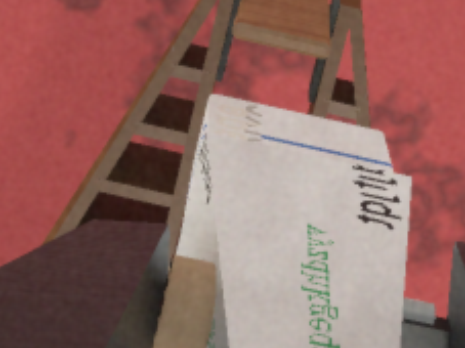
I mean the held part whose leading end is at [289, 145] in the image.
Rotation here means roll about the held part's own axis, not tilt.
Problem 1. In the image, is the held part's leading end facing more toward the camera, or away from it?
away
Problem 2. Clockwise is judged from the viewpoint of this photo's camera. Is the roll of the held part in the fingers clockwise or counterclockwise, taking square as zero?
clockwise
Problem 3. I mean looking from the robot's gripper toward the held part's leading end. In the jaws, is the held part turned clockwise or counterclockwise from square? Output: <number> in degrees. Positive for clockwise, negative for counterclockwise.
11
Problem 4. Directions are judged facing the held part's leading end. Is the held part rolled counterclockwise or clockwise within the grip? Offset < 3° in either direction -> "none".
counterclockwise
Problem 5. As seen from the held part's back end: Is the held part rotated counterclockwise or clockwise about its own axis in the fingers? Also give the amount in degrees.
11° clockwise
